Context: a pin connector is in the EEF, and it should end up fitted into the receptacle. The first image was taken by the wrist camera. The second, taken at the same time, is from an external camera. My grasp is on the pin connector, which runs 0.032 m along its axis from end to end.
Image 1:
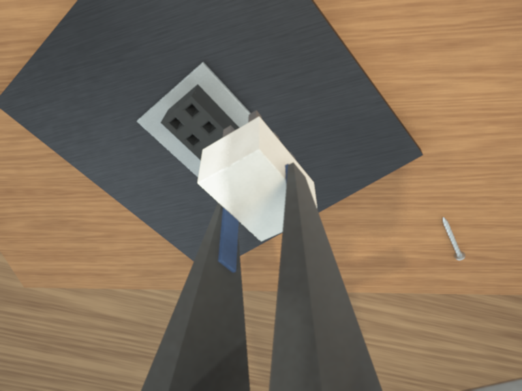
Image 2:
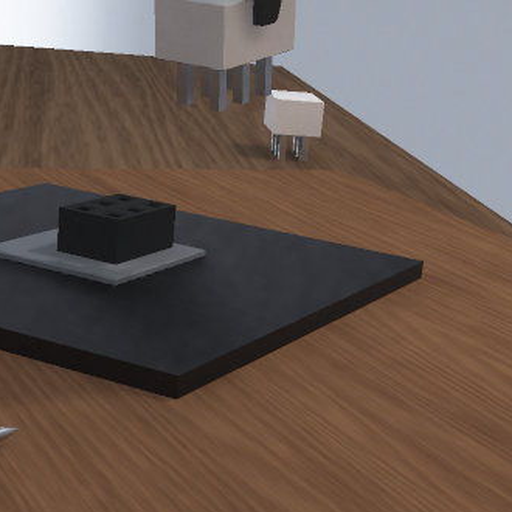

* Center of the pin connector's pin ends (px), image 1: (260, 143)
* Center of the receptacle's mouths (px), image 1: (200, 134)
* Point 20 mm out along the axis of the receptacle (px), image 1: (192, 155)
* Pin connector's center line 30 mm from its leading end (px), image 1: (260, 196)
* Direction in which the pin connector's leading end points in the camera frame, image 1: [0.00, -0.70, 0.72]
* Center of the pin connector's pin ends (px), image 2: (224, 99)
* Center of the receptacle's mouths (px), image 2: (118, 206)
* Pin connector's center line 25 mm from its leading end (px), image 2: (226, 16)
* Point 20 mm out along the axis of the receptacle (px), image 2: (122, 146)
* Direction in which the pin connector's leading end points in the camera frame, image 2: [-0.02, 0.90, 0.43]
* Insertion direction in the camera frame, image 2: [-0.09, 0.95, 0.31]
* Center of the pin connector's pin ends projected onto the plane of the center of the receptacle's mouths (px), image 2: (213, 231)
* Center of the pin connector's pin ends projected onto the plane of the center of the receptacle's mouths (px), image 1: (268, 98)
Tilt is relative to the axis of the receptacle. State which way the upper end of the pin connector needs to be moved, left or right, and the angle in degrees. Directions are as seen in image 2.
Right, 4 degrees
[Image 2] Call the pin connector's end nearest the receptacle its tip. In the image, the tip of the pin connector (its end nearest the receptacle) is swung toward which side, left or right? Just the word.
right
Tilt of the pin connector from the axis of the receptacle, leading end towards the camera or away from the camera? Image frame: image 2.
Away
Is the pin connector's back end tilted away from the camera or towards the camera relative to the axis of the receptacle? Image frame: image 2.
Towards
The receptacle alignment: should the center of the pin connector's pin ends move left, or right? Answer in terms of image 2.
Left
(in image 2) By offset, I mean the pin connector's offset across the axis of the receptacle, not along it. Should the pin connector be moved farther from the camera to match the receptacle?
Yes
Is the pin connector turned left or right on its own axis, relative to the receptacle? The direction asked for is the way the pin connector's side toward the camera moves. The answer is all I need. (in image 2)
Left
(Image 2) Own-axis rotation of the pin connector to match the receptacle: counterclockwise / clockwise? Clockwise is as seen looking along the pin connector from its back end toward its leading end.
Counterclockwise
